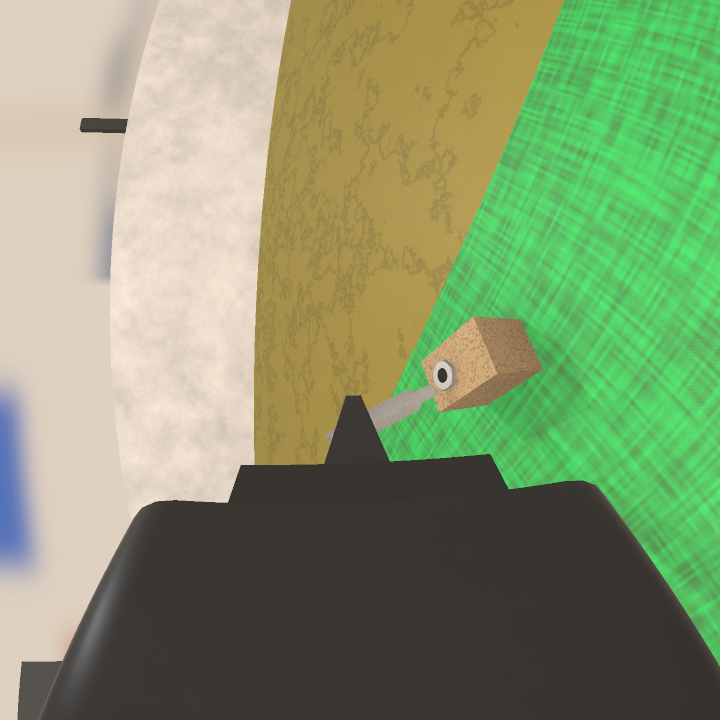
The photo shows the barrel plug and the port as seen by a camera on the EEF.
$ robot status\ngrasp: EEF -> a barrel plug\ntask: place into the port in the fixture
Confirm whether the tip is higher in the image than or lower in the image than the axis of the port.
lower
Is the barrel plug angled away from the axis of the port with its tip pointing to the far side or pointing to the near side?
near side
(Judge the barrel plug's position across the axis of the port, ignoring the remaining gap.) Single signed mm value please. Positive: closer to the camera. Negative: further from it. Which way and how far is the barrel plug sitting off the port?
-2.7
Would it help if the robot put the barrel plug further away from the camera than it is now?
No
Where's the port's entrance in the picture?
(442, 375)
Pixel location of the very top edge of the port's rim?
(441, 368)
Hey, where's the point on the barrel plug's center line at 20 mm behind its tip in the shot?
(395, 409)
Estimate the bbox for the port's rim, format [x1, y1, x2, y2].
[437, 368, 447, 382]
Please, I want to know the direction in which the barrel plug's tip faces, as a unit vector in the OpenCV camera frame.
[0.83, -0.35, 0.44]
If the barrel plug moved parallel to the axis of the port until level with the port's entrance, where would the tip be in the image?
(439, 389)
